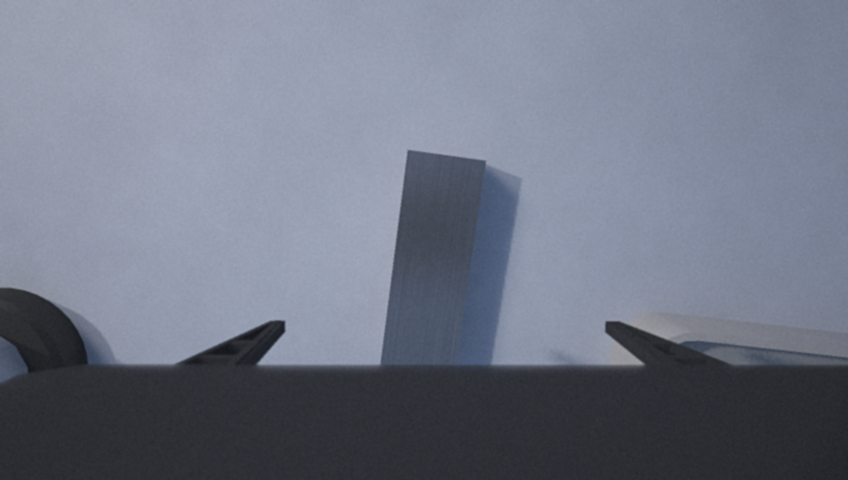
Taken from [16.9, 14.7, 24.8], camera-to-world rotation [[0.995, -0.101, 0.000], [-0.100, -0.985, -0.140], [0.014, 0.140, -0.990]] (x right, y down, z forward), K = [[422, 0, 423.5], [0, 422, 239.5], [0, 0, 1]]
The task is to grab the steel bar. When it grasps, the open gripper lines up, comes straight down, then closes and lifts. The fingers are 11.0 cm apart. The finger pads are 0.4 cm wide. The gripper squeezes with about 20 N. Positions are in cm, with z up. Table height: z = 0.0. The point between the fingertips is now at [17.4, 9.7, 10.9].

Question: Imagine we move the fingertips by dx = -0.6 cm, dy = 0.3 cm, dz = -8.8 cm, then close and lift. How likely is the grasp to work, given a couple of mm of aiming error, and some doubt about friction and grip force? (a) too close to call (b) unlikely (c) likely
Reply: a

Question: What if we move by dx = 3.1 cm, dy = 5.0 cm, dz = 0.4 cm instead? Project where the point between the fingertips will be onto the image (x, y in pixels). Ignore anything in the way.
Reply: [529, 170]

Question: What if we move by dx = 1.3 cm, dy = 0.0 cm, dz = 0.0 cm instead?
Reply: [484, 322]
